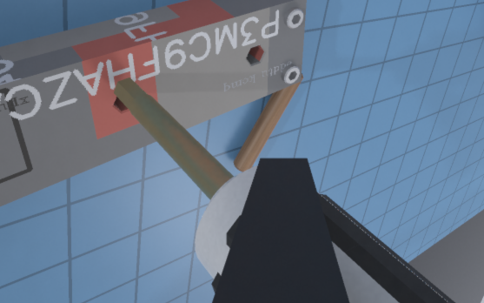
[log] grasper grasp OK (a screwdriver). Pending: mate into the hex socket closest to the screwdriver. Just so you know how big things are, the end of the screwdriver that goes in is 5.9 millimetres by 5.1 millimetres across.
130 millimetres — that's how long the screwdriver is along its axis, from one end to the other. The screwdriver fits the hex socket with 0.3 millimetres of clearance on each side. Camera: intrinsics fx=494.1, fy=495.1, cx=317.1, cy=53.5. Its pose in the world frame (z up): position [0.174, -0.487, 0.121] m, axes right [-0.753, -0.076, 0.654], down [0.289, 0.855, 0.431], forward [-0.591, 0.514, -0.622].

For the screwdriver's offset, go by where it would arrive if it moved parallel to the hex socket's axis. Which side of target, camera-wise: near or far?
Near.
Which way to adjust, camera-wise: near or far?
Far.
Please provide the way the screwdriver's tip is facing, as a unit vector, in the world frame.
[0.00, 0.07, -1.00]
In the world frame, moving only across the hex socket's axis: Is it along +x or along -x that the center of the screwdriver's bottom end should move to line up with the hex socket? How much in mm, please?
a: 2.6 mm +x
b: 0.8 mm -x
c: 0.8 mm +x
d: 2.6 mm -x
b
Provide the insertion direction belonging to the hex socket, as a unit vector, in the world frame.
[0.00, 0.00, -1.00]
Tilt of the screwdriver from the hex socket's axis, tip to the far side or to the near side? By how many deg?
far side, 3°
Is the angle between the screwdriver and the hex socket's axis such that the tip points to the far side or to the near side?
far side
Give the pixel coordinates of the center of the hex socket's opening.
x=127, y=100
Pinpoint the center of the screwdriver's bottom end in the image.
x=124, y=87
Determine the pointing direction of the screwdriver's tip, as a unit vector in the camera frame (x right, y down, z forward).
[-0.66, -0.37, 0.65]
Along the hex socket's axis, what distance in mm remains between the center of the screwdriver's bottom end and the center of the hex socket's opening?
2.4 mm
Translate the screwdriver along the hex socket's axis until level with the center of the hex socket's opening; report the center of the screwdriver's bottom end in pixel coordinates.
x=121, y=83
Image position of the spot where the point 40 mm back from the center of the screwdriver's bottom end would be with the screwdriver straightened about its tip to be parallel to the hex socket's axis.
x=209, y=185
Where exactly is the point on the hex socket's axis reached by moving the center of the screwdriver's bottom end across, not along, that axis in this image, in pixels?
x=130, y=105
